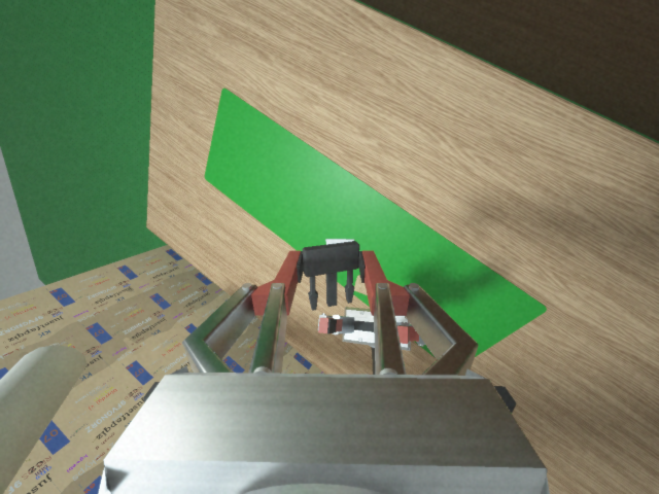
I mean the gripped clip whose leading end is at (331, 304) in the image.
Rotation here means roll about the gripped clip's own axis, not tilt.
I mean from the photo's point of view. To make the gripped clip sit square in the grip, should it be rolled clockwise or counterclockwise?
clockwise

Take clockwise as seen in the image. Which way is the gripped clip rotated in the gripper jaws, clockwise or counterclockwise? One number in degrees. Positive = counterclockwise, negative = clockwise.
+18

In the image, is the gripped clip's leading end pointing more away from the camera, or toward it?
away

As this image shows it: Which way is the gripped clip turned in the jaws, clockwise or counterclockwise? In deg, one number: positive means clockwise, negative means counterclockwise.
-18

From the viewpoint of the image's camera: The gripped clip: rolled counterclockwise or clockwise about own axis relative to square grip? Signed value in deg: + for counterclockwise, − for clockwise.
+18
